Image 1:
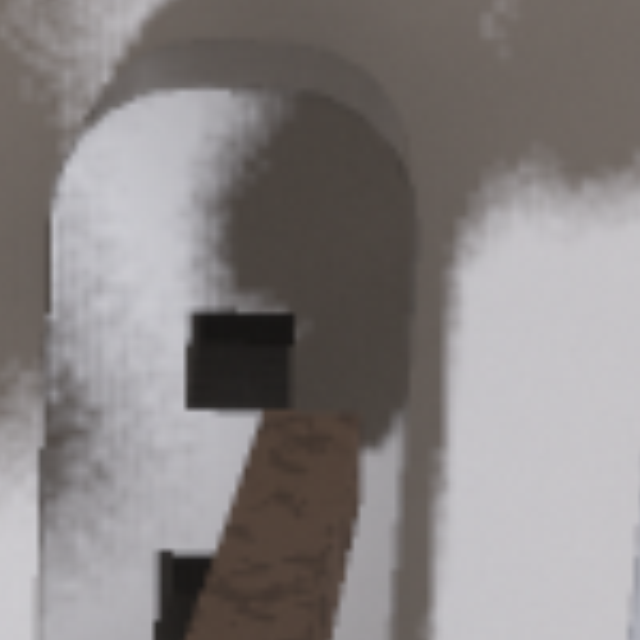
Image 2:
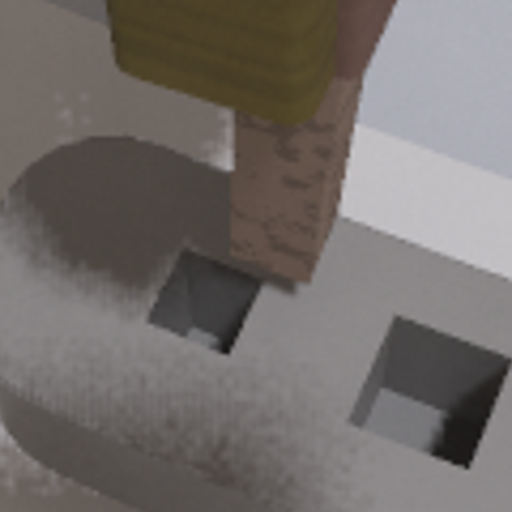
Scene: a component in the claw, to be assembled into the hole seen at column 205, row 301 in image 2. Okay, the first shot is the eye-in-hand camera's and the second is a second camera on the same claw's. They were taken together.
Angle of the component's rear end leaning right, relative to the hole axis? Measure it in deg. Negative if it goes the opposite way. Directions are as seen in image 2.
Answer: 1

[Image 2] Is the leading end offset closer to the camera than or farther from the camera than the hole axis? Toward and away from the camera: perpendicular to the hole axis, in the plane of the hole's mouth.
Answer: farther

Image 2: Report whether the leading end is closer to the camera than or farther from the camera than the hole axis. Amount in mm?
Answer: 3.6 mm farther

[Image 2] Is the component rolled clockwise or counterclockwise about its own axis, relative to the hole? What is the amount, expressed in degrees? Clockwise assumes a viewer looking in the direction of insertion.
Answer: 2° counterclockwise

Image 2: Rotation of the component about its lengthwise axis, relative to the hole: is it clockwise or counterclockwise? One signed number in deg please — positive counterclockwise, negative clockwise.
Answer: 2

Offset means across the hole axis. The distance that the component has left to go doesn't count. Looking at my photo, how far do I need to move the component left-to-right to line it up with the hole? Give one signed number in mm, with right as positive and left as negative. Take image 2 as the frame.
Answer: -7.9 mm

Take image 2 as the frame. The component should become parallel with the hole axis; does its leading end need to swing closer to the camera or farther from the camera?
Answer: closer
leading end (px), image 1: [312, 456]
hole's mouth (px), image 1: [239, 362]
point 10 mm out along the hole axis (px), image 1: [233, 397]
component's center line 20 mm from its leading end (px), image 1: [285, 555]
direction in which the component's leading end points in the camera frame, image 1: [0.14, -0.11, 0.98]
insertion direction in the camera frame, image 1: [0.07, -0.05, 1.00]
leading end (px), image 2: [284, 233]
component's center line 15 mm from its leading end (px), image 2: [290, 175]
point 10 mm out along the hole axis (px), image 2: [202, 259]
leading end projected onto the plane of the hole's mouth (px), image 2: [283, 266]
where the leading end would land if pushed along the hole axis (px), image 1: [313, 428]
